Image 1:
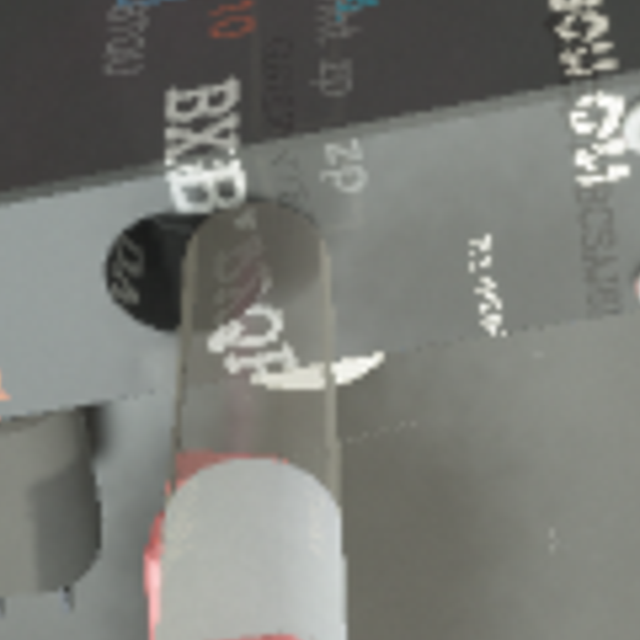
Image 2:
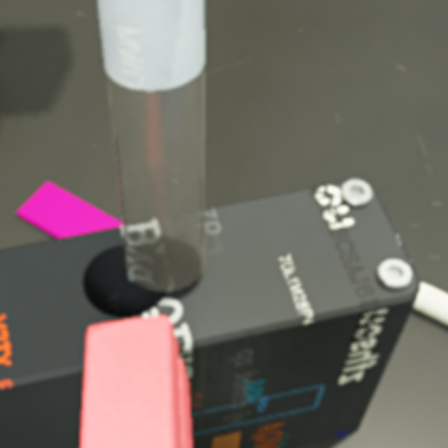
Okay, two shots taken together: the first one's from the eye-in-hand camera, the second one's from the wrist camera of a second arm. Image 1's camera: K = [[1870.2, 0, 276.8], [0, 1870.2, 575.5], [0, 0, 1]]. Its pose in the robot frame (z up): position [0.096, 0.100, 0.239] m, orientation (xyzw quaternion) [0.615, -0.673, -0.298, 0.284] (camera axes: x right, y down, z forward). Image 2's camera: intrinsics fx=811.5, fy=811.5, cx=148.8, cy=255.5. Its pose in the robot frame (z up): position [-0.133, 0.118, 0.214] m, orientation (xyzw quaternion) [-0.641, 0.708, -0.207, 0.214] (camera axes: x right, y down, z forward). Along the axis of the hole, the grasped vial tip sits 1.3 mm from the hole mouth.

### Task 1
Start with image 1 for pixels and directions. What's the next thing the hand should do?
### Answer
Tilt the grasped vial's rear end 9.3 degrees away from the camera, pivoting on its tip. Shift the grasped vial 8.4 mm left and 2.8 mm away from the camera. Then push it straight in.
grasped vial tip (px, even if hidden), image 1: (257, 263)
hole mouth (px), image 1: (183, 274)
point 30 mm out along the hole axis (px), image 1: (179, 460)
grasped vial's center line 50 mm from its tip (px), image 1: (252, 536)
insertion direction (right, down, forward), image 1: [-0.02, -0.75, 0.66]
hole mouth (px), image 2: (126, 280)
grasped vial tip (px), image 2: (166, 265)
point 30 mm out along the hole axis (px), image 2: (115, 188)
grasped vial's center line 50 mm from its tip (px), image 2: (154, 56)
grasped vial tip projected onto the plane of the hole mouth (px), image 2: (166, 268)
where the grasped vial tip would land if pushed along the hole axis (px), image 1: (257, 255)
